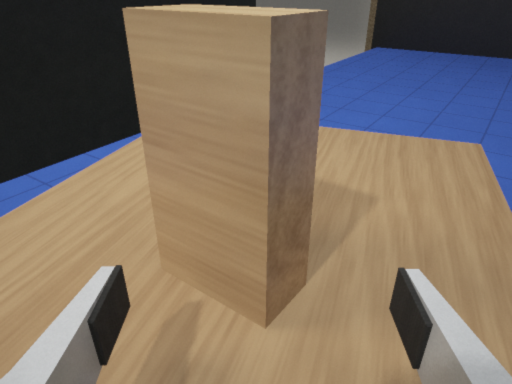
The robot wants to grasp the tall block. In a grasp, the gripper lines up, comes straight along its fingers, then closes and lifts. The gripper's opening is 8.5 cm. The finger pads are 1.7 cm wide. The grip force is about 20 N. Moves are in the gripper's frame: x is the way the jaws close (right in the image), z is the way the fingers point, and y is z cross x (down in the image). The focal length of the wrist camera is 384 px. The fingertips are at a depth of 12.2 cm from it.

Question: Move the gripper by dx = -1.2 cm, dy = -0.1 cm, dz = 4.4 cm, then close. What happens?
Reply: It's held firmly, and lifts cleanly.
